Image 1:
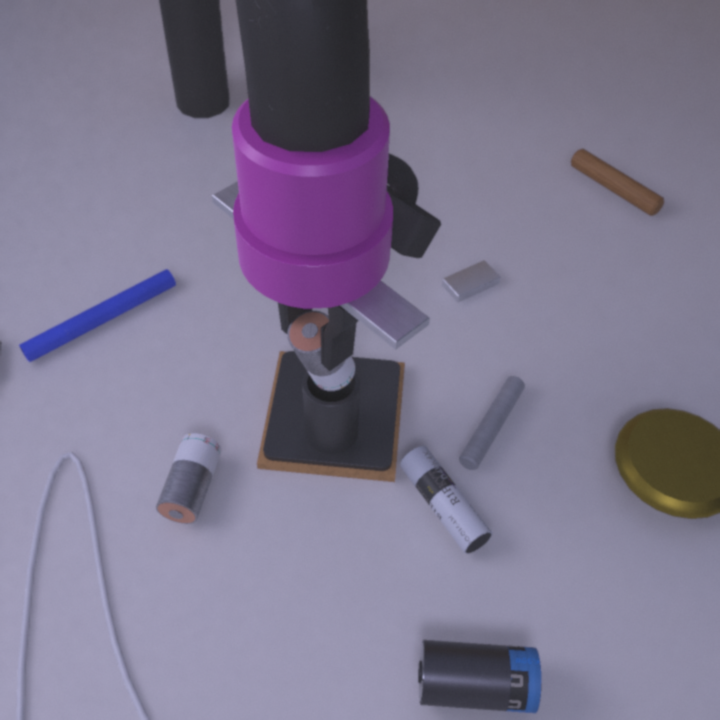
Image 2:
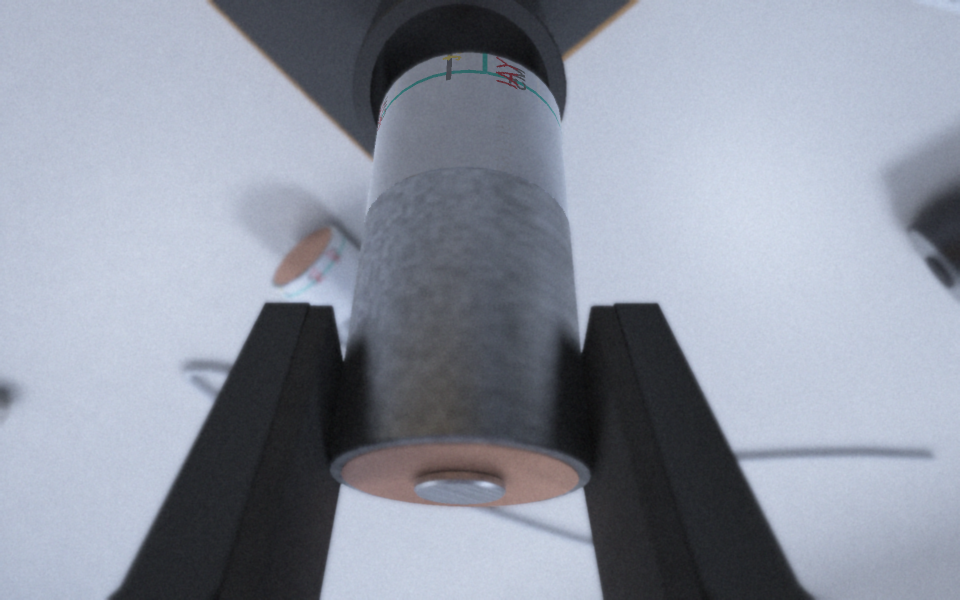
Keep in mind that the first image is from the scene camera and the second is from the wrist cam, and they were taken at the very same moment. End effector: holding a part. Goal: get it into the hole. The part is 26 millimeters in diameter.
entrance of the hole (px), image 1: [331, 382]
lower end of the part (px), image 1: [333, 370]
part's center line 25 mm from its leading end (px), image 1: [322, 351]
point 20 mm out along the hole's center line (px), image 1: [331, 361]
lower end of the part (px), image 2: [469, 130]
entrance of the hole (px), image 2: [459, 102]
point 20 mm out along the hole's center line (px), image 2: [459, 158]
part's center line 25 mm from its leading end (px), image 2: [465, 273]
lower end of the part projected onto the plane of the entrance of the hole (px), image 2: [469, 98]
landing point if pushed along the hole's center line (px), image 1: [333, 383]

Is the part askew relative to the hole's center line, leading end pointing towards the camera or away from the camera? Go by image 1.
away

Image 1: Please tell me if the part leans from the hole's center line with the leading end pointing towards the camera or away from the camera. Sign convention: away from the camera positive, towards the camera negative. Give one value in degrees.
+11.5

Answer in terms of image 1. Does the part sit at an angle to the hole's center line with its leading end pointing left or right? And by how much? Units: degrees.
14.4° right

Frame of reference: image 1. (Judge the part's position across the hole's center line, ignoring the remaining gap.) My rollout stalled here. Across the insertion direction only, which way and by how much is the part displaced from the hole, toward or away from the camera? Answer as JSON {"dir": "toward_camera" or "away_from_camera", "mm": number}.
{"dir": "toward_camera", "mm": 1}

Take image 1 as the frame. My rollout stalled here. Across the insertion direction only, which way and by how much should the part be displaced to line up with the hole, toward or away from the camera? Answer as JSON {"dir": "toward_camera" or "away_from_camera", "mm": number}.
{"dir": "away_from_camera", "mm": 1}

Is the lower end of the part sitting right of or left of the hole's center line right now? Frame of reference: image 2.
right

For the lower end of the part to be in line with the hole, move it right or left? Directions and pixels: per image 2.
left

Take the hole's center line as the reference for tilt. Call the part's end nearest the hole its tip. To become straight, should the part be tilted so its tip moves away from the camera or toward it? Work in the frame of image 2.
It should be tilted so its tip moves away from the camera.

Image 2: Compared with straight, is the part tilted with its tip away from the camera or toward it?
It's tilted with its tip toward the camera.
